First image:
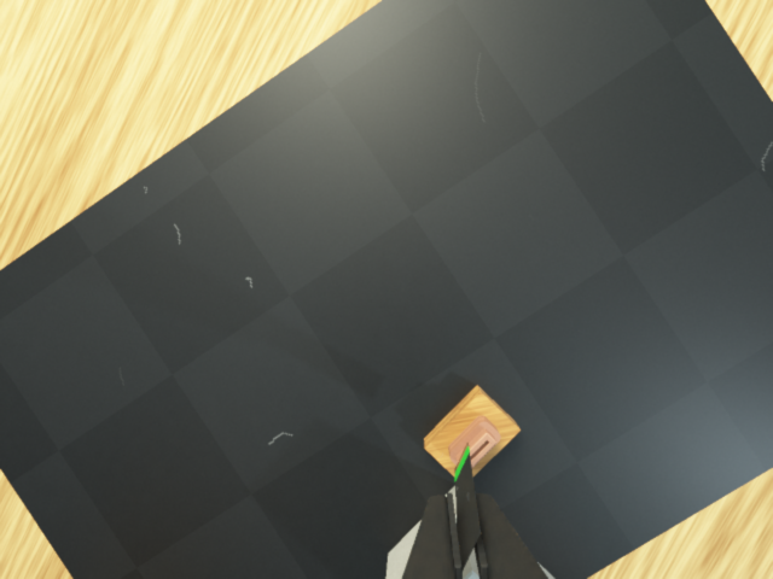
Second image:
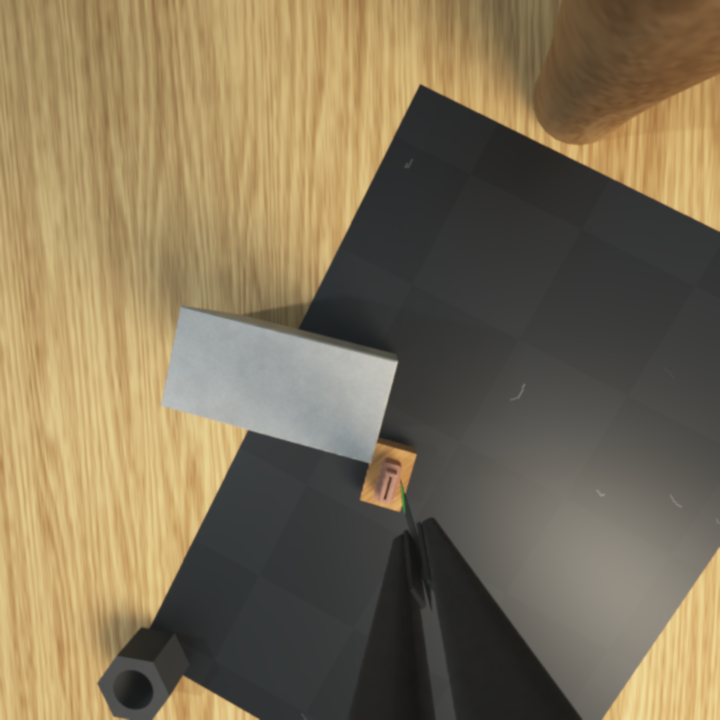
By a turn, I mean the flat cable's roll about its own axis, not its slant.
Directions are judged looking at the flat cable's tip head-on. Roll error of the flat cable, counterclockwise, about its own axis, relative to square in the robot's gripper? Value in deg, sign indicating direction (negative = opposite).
+29.0
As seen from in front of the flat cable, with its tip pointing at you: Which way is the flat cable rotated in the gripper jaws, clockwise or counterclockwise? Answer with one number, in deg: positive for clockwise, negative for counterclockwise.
-29.0
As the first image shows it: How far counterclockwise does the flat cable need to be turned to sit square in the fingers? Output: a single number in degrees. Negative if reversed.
+29.0
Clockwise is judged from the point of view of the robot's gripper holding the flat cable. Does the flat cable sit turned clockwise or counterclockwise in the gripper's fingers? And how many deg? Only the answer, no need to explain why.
29.0 deg clockwise
